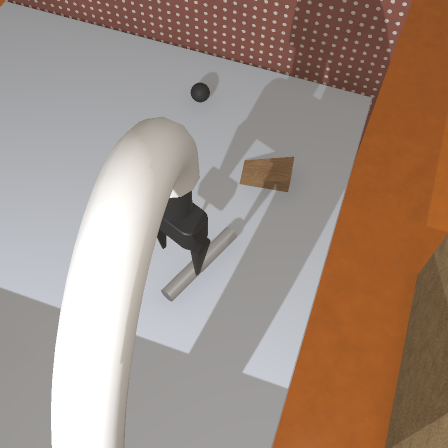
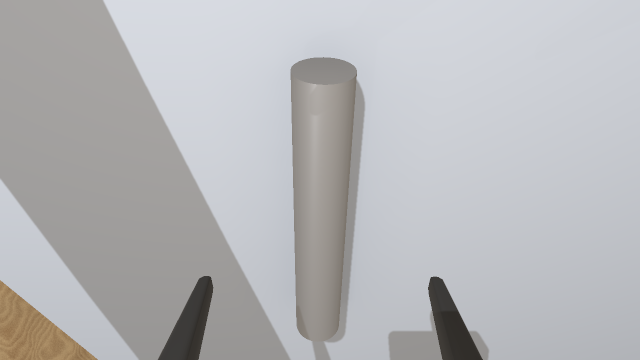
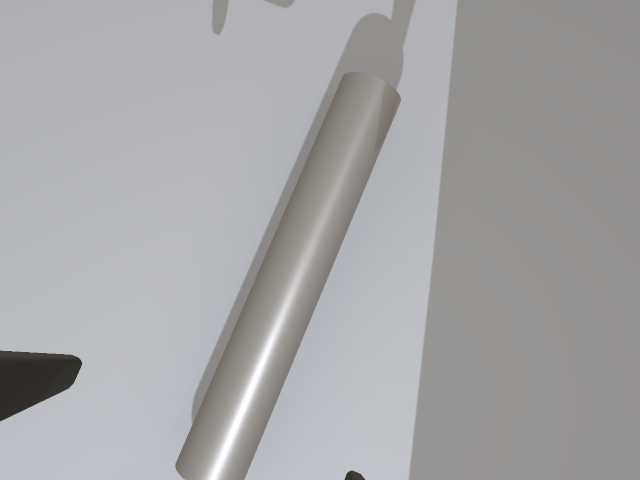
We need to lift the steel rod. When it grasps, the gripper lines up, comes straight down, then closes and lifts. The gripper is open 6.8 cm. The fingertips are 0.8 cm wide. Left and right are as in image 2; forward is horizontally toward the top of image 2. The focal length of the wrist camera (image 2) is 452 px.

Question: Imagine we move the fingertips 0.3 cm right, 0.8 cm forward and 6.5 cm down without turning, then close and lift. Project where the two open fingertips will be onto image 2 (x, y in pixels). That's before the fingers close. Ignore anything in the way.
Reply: (246, 147) and (409, 147)

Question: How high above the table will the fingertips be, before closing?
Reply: 2.2 cm

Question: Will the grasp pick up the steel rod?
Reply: No.

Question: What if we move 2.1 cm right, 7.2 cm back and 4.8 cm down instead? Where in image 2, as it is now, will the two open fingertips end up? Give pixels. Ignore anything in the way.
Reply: (294, 301) and (431, 301)

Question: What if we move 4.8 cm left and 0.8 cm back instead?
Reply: (69, 299) and (278, 300)
